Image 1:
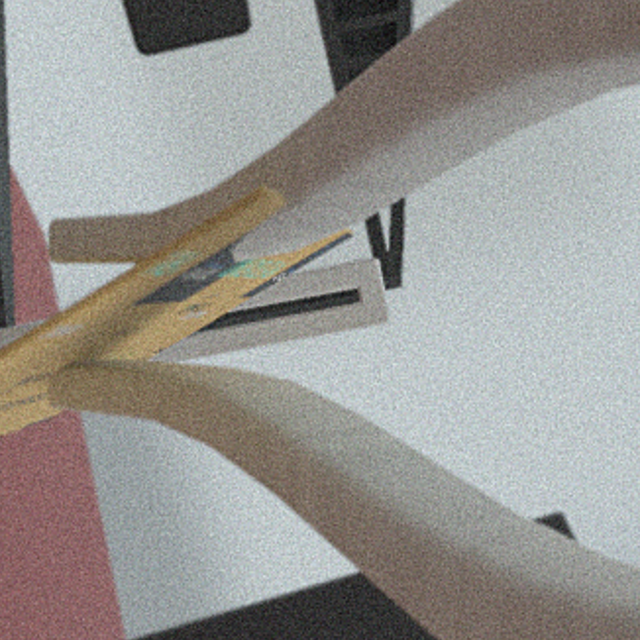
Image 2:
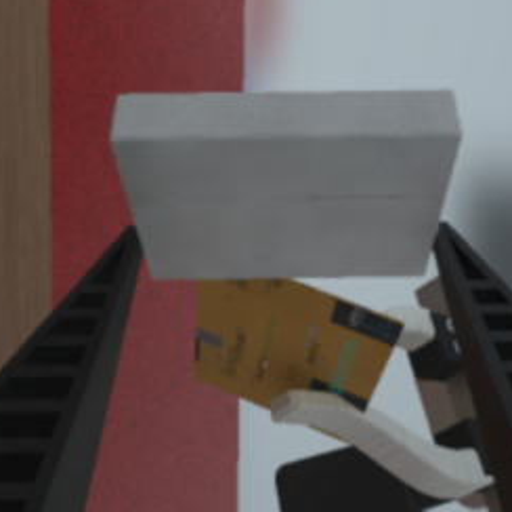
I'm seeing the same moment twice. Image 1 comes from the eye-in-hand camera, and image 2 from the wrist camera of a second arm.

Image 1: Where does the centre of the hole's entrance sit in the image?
[184, 327]

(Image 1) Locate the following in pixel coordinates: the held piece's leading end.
[194, 328]

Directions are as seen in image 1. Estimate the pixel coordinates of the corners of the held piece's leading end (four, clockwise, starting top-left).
[52, 410], [343, 235], [346, 240], [55, 415]

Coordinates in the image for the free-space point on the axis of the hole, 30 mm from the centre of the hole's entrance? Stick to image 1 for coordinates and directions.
[162, 339]

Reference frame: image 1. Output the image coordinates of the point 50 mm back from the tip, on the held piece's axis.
[103, 343]

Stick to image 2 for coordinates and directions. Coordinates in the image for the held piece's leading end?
[299, 282]

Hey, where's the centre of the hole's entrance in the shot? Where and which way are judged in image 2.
[287, 257]

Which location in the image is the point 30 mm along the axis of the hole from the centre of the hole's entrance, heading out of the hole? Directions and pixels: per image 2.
[288, 310]

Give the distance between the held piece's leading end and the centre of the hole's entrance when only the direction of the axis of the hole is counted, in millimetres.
13.2 mm

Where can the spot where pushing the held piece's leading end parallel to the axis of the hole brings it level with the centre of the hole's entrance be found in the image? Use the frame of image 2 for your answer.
[299, 258]

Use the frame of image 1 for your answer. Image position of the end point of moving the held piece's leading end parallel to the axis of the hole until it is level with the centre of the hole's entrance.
[202, 323]

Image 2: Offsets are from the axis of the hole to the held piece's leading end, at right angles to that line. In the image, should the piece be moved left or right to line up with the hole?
Left

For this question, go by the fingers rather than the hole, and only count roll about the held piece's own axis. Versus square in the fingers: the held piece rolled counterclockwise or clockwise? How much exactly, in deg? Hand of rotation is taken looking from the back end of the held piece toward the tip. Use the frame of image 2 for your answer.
counterclockwise, 31°

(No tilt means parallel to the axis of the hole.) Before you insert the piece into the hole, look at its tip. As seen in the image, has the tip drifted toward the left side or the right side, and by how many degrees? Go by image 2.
The right side, 6 degrees

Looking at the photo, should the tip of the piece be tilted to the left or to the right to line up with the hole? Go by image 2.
To the left.

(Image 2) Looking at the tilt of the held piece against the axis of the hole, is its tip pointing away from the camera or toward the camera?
away

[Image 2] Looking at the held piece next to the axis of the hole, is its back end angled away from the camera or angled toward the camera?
toward

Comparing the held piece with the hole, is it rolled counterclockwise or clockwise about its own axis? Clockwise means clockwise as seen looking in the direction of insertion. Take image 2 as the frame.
counterclockwise

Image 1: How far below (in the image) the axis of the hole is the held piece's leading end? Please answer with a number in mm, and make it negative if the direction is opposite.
-0.7
